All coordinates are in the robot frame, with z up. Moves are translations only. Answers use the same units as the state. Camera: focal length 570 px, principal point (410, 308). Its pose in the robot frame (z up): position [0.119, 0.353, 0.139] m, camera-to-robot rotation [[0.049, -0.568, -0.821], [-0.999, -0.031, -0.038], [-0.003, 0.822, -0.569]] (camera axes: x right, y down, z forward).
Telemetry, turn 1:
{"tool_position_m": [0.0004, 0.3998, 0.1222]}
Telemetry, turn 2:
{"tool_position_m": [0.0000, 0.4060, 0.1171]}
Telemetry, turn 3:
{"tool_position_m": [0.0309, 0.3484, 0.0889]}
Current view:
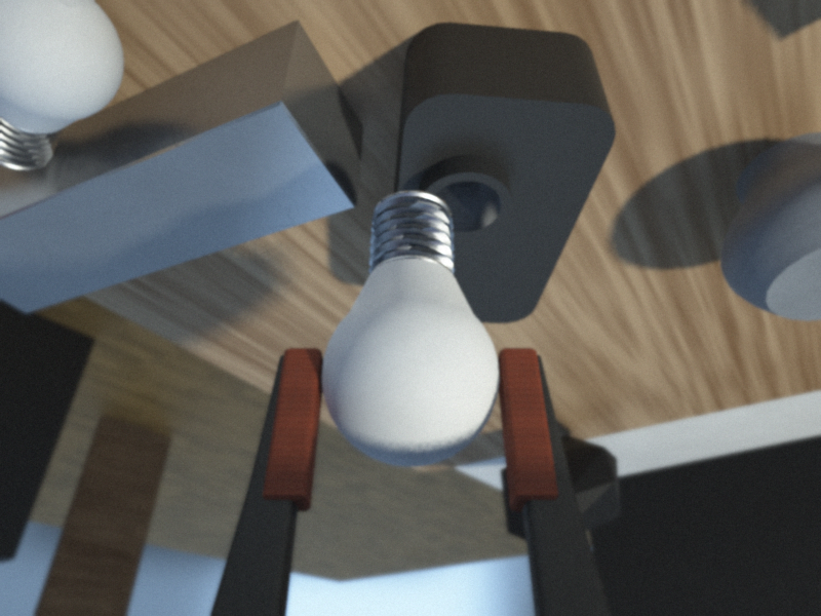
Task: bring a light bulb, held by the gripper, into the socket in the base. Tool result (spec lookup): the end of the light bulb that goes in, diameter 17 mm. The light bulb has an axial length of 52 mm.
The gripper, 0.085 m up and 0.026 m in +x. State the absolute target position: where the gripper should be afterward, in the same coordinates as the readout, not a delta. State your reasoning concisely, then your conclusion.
Now at [0.0309, 0.3484, 0.0889]
Move by [0.0260, 0.0000, 0.0850]
x: 0.0309 + 0.0260 = 0.0569
y: 0.3484 + 0.0000 = 0.3484
z: 0.0889 + 0.0850 = 0.1739
Answer: [0.0569, 0.3484, 0.1739]
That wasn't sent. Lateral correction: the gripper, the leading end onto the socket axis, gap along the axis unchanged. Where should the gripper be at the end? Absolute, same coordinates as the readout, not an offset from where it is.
[0.0137, 0.3341, 0.0889]
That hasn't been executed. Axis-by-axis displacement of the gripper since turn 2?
[0.0309, -0.0576, -0.0282]
